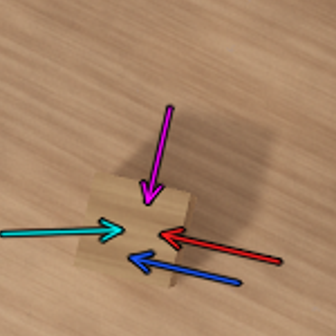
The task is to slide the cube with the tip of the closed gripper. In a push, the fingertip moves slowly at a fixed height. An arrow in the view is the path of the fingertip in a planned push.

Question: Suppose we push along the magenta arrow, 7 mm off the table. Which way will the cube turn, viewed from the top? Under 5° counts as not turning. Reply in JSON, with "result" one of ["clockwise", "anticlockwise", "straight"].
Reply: {"result": "straight"}
